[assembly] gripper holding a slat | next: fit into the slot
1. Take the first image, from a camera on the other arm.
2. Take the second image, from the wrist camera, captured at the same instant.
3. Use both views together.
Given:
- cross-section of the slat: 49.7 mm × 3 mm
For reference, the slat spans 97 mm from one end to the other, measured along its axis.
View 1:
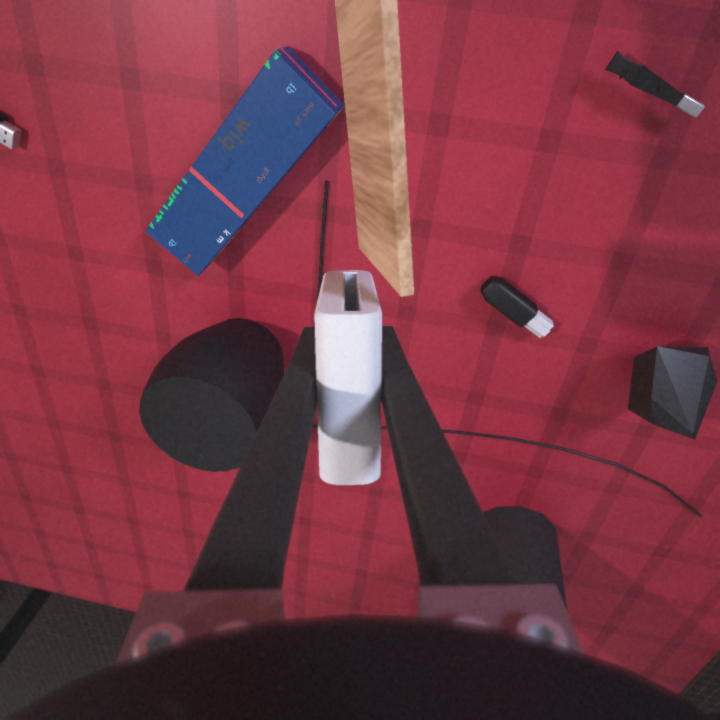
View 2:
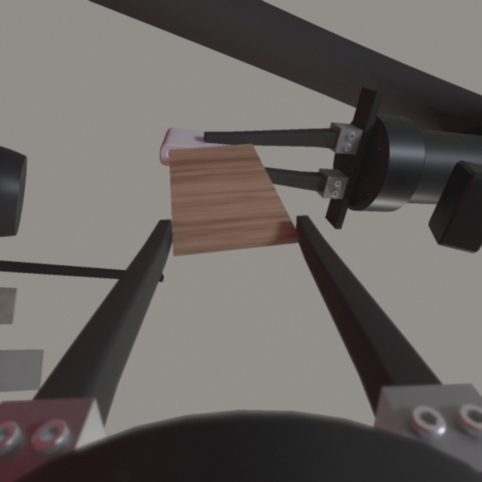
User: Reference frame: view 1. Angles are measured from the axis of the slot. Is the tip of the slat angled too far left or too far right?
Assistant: Too far right
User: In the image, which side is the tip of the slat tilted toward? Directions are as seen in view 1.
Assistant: Right
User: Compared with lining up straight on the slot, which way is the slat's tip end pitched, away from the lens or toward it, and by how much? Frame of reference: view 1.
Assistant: Away from the lens, 6°
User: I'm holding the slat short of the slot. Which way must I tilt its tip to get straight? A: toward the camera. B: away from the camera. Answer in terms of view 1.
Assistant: A
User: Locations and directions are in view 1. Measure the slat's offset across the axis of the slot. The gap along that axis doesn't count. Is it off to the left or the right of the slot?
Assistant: right
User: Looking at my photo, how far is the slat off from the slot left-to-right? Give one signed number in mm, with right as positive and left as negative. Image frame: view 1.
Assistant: +8 mm
